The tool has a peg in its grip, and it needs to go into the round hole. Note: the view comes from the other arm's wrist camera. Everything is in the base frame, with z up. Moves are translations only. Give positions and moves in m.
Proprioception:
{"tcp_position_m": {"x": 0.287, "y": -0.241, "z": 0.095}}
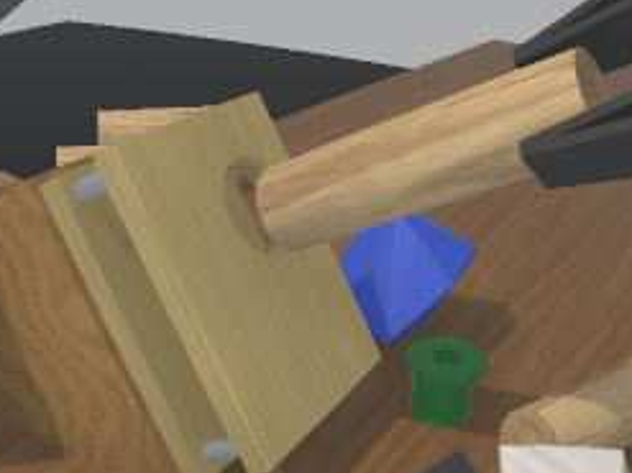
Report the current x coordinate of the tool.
0.287
